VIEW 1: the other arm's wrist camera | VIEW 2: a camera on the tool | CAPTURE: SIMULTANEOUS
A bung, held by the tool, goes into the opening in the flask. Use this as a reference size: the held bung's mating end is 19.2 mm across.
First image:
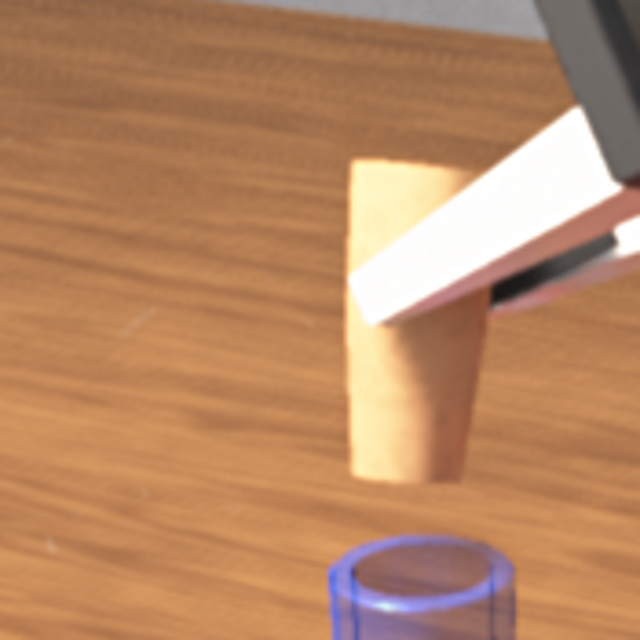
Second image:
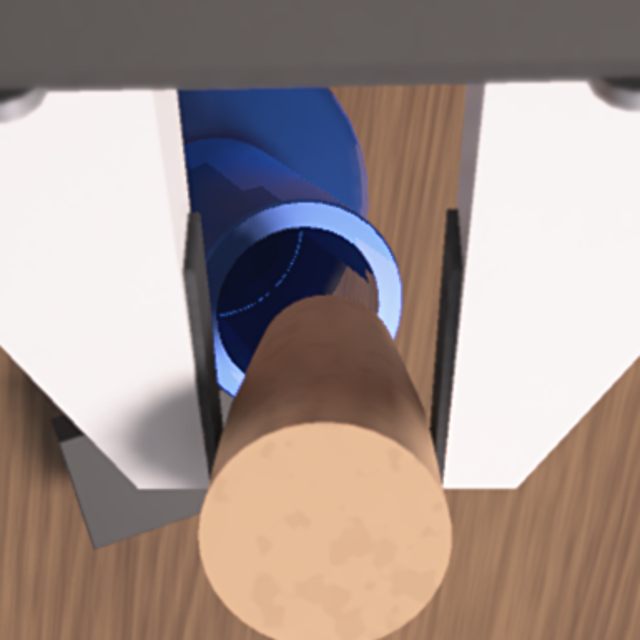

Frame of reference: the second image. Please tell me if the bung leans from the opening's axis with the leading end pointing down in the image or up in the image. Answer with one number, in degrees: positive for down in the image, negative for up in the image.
-1.2
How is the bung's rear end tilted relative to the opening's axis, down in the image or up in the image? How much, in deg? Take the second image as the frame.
down, 1.2°
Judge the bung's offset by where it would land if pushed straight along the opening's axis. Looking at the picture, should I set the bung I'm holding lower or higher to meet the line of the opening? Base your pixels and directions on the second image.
higher
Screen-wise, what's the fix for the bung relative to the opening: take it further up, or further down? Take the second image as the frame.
Take it further up on the screen.
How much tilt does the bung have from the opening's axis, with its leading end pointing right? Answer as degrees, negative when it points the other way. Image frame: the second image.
17.8
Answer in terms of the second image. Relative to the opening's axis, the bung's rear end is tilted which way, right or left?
left
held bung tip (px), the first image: x=407, y=478
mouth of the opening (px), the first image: x=422, y=569
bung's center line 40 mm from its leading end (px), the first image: x=426, y=188
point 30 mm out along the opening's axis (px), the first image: x=412, y=369
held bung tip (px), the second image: x=327, y=361
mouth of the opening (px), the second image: x=299, y=310
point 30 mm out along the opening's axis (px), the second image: x=385, y=393
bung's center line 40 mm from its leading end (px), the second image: x=324, y=525
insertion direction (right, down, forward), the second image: [-0.26, -0.35, 0.90]
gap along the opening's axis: 13.5 mm
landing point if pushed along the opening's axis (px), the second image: x=293, y=326
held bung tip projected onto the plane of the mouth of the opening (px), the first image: x=411, y=566
